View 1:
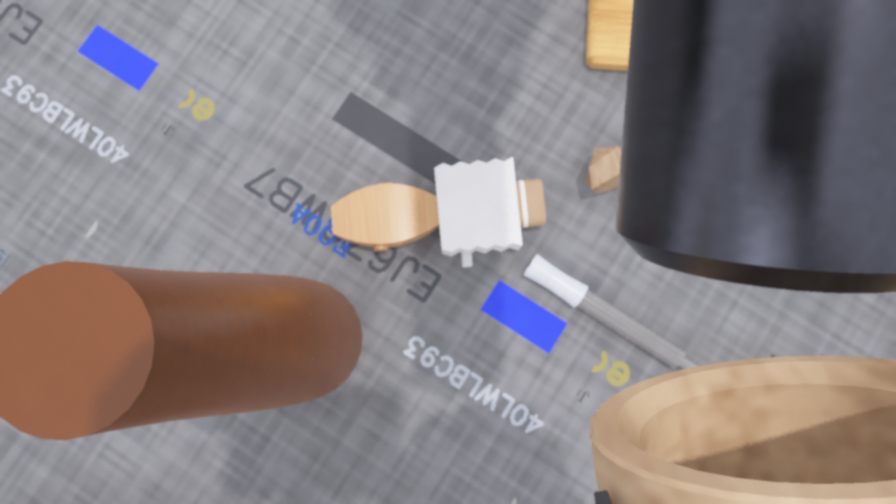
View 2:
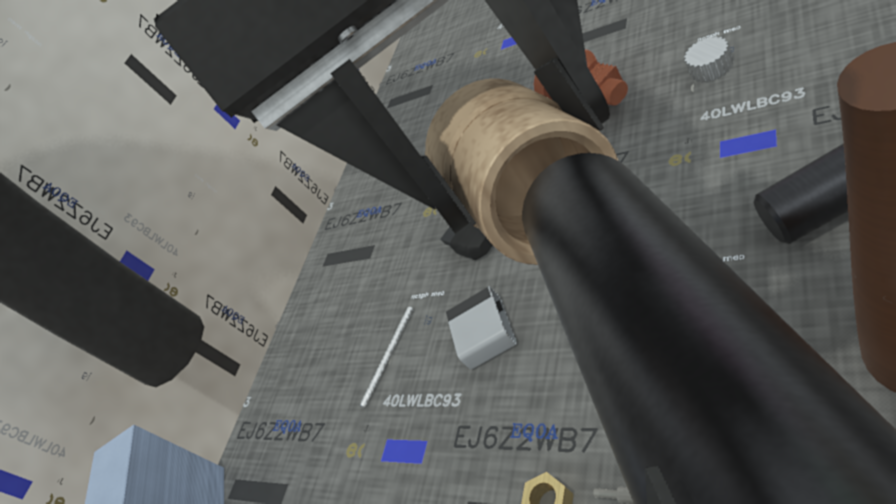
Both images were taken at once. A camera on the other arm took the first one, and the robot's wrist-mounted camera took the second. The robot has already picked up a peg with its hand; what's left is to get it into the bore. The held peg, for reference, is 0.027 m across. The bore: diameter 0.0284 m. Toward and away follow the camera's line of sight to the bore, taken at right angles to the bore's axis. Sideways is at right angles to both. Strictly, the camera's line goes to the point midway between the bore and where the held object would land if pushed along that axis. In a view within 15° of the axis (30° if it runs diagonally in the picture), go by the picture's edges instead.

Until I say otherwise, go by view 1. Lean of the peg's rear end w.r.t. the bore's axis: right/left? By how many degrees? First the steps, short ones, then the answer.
Tip at [767, 259]
10 mm back along its center line: [781, 147]
If it were straight, that would be at [752, 149]
The difference has a component of 29.2 px right
At about 12.7 px/mm, that's 29.2 / 12.7 = 2.3 mm
Its rear end leans asin(2.3 / 10) = 13° that way, so its tip points left
Answer: Right, 13°

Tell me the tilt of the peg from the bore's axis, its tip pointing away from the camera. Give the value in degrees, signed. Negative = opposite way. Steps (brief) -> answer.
If it were straight, the peg would be seen about 83° from end-on
It's seen about 80° from end-on
Its rear end leans 83 - 80 = 3° towards the camera, so its tip points away from the camera
Answer: 3

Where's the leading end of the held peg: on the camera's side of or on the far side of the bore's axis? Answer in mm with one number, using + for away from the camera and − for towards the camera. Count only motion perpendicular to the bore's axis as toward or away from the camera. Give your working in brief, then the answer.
View 1: tip at [767, 259], bore at [792, 408]
View 2: tip at [580, 208], bore at [552, 195]
Let g be the gap along the axis, d the offset away from view 1's camera, and s the offset to the right in view 1
s ≈ -0.5 mm
In view 1 it looks 13.0 mm out along the axis: 0.95 g + 0.32 d = 13.0
In view 2 it looks -1.6 mm across the axis (down is positive): 0.65 d + 0.76 s = -1.6
Solving: g = 14.3 mm, d = -1.9 mm
Answer: -1.9
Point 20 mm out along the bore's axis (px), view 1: [764, 197]
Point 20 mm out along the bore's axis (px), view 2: [590, 226]
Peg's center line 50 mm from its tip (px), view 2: [654, 321]
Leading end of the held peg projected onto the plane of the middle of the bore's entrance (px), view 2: [553, 188]
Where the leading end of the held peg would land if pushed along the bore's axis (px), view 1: [788, 415]

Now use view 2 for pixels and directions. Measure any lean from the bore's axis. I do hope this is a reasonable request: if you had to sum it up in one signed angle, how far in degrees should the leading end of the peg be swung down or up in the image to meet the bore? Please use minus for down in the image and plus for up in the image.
-8°

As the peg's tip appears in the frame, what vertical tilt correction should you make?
Tip tilted down
